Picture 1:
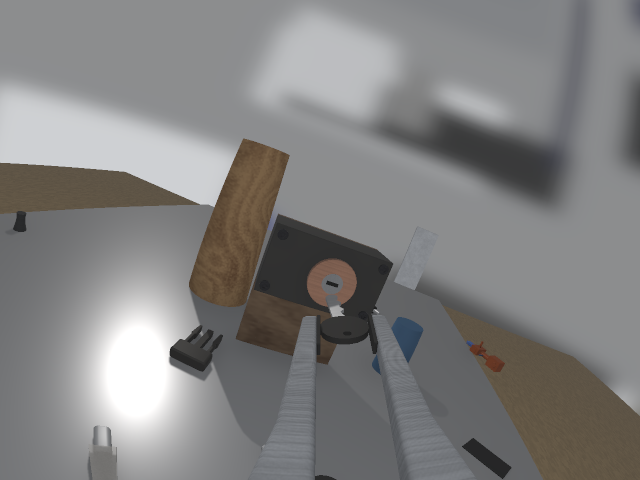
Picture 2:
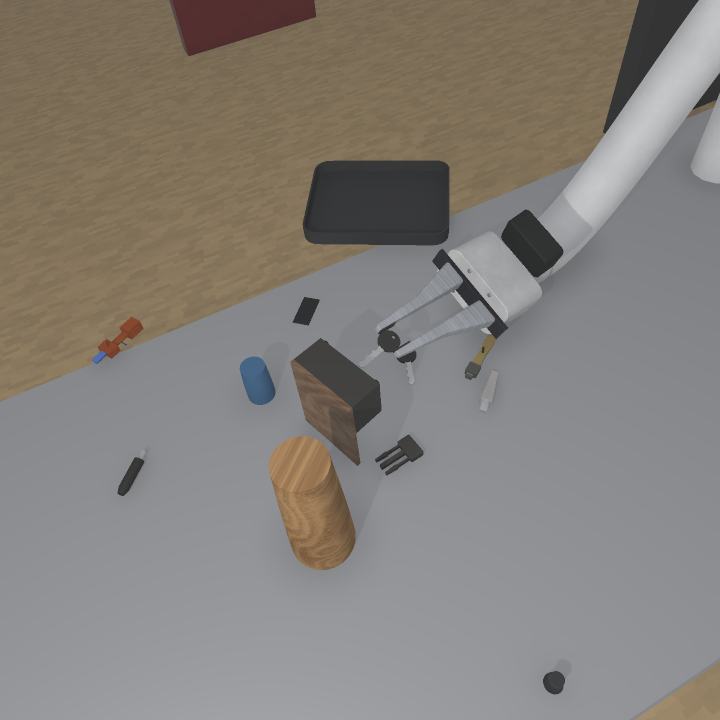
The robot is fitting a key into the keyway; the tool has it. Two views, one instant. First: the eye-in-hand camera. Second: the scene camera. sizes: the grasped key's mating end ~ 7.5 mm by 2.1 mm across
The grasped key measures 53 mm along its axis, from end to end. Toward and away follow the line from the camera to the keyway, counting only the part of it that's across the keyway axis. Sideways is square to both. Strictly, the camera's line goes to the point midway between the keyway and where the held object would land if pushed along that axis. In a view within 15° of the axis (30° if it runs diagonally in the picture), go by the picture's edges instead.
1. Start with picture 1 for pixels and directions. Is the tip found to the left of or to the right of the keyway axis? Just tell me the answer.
Left
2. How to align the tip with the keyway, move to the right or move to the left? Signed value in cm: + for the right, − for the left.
0.34
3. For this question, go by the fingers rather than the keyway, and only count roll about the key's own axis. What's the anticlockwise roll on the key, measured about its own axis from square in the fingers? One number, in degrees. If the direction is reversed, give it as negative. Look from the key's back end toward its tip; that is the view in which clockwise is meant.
1
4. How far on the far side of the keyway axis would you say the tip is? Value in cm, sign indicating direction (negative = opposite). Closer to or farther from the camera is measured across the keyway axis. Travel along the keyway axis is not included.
0.23
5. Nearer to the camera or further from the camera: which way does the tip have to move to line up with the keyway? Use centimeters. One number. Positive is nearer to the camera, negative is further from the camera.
0.23
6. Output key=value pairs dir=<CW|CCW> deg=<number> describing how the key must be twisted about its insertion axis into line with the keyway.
dir=CW deg=22
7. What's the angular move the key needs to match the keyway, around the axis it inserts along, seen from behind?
22 degrees clockwise
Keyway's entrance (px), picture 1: (332, 284)
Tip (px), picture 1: (331, 296)
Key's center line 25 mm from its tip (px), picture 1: (338, 314)
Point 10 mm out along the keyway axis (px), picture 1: (334, 290)
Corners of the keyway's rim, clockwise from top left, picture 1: (327, 280), (338, 284), (337, 287), (325, 284)
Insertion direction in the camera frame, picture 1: [-0.12, -0.22, 0.97]
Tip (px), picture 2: (359, 366)
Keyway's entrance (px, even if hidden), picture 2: (350, 370)
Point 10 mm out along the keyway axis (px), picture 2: (357, 363)
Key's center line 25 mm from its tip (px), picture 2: (377, 351)
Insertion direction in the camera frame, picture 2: [-0.71, 0.59, -0.38]
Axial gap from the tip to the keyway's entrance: 1.09 cm
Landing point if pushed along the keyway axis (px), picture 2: (351, 373)
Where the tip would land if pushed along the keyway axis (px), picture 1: (328, 289)
